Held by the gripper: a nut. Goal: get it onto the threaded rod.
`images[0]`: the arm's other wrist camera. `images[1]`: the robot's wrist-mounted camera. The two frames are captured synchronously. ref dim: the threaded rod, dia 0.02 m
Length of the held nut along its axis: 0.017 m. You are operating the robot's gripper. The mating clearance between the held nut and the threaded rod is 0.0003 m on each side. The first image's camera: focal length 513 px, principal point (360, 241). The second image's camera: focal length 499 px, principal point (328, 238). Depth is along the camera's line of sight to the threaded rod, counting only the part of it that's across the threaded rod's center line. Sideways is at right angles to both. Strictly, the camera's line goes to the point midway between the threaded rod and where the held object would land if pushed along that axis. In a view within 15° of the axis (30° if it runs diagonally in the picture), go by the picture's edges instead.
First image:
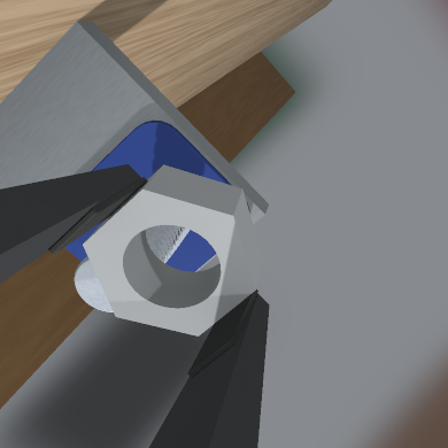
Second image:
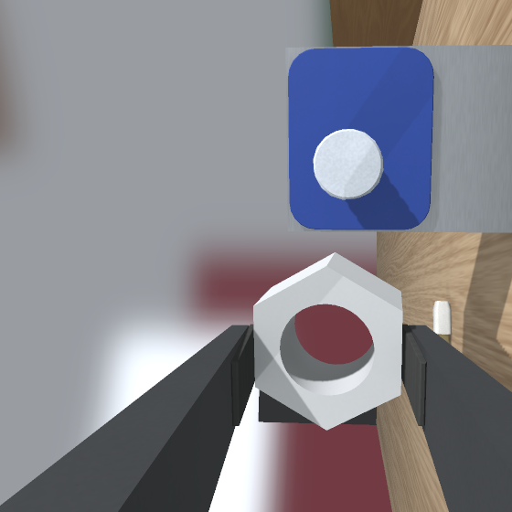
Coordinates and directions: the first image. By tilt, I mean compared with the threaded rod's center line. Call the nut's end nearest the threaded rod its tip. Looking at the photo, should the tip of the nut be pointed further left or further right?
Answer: It should be pointed further right.

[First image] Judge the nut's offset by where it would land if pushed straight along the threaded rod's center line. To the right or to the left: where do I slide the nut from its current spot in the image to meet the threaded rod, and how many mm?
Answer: To the left, 8.1 mm

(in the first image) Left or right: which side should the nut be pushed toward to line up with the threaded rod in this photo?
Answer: left

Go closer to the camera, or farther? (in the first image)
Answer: Farther.

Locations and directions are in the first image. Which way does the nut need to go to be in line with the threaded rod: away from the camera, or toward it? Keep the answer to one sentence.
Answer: It needs to go away from the camera.

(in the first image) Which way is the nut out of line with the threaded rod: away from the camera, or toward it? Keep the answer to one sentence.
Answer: It is out of line toward the camera.
